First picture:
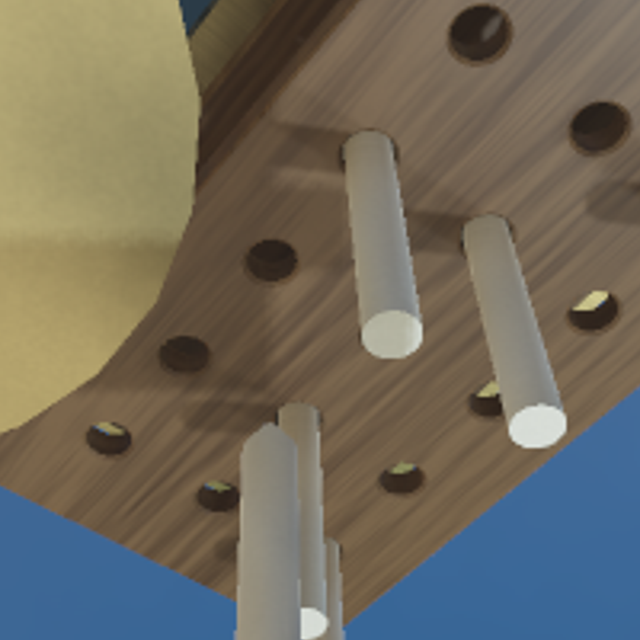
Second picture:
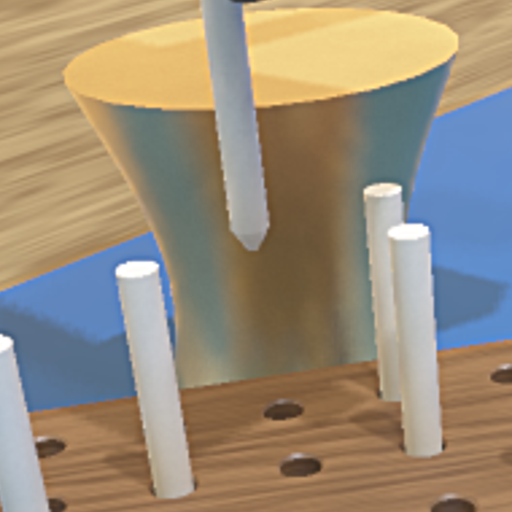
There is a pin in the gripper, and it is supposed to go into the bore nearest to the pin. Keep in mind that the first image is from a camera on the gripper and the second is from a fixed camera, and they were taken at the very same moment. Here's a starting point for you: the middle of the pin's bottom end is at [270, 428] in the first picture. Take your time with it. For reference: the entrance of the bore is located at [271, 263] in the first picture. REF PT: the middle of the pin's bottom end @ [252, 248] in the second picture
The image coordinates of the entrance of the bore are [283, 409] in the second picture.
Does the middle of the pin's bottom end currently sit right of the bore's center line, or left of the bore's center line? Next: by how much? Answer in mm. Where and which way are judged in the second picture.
1.7 mm left
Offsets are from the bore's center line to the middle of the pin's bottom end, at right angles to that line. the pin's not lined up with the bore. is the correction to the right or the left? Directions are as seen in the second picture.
to the right
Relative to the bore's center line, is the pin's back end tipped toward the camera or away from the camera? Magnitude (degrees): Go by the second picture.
0 deg
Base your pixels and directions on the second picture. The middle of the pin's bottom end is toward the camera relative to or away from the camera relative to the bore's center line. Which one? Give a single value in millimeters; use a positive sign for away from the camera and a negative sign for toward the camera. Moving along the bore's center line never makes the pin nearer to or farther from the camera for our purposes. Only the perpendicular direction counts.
-1.5
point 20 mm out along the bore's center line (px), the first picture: [270, 356]
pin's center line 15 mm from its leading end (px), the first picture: [269, 526]
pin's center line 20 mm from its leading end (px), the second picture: [237, 127]
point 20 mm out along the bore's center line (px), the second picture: [270, 302]
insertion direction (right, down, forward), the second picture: [0.06, 0.87, 0.49]
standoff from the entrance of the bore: 30.3 mm
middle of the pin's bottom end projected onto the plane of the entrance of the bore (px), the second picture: [274, 414]
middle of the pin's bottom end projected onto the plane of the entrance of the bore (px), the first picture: [271, 277]
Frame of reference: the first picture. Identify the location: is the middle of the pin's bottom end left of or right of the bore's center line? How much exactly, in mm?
0.0 mm
